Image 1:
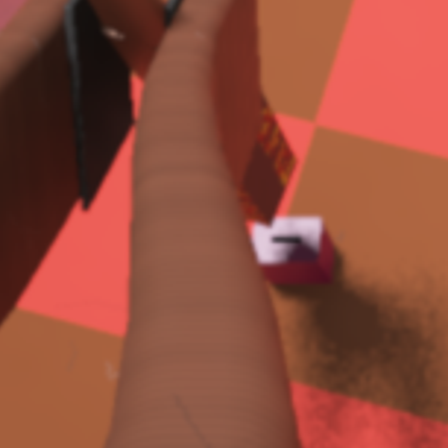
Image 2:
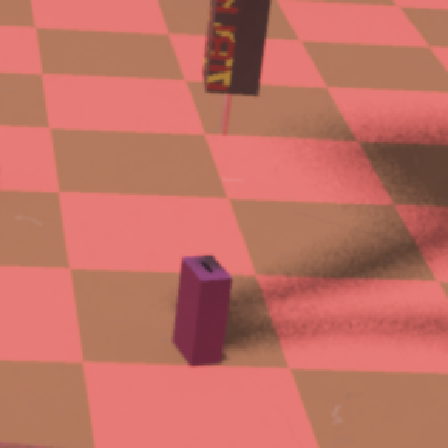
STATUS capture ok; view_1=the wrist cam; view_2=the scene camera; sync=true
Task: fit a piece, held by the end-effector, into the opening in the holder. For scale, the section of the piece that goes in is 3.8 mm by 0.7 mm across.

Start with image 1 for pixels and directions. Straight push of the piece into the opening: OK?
Not yet. Turn the piece 18° counterclockwise, as seen from its tail end. Then guide it straight in.
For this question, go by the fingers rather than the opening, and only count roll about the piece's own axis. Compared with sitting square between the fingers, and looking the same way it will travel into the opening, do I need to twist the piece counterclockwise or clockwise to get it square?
counterclockwise
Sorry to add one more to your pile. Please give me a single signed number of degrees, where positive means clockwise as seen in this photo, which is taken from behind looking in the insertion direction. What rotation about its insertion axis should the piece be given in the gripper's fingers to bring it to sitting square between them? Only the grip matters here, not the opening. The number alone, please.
-18
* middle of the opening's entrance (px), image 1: [286, 239]
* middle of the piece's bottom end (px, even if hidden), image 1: [258, 197]
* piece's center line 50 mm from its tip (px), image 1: [167, 61]
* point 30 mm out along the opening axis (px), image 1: [248, 183]
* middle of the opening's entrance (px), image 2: [207, 267]
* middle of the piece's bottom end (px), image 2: [223, 131]
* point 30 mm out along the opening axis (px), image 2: [229, 87]
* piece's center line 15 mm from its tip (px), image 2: [235, 35]
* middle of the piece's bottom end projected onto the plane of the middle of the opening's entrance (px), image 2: [207, 267]
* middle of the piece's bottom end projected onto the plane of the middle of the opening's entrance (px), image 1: [286, 239]
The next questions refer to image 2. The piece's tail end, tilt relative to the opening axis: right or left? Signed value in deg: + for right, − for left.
0
